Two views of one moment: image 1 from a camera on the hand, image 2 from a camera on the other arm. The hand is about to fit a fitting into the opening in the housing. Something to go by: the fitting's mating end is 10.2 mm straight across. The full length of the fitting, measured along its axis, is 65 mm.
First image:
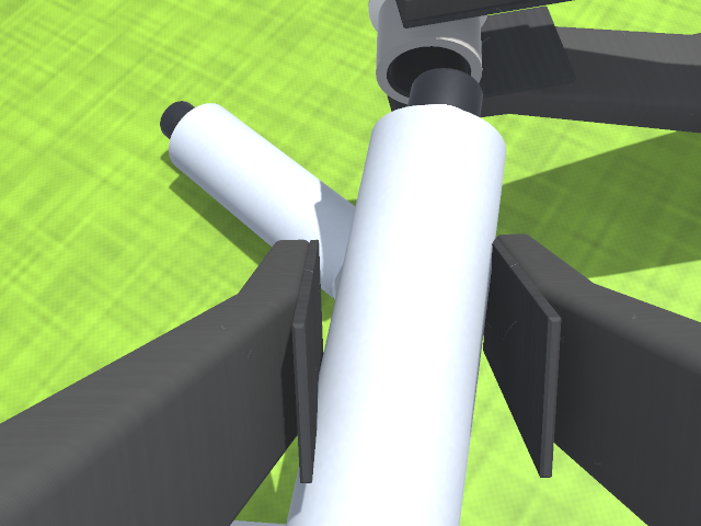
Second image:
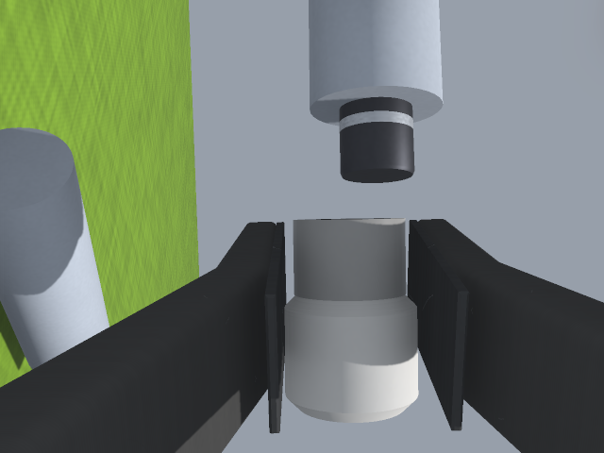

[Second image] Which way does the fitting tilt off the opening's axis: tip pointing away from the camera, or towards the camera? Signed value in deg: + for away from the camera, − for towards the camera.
-9
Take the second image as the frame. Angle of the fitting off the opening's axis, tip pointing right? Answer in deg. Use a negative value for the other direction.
0
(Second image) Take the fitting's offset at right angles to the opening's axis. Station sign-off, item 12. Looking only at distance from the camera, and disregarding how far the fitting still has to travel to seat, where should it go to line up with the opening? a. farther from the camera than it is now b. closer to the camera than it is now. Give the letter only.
a
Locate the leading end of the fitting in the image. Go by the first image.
[447, 91]
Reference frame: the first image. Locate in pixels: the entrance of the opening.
[428, 74]
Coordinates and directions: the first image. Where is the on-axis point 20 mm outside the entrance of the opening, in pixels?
[428, 190]
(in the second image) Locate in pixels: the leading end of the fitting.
[377, 176]
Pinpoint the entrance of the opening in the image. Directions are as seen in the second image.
[348, 219]
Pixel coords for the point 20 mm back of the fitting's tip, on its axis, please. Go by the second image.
[373, 39]
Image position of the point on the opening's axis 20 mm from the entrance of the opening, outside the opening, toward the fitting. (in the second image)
[346, 78]
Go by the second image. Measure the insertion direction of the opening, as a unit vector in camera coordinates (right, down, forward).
[0.02, 1.00, 0.02]
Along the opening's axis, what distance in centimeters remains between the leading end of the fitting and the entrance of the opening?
0.59 cm
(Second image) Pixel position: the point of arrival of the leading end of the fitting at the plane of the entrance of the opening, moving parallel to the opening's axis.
[377, 218]
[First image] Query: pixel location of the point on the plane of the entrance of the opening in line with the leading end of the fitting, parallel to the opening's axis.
[446, 58]
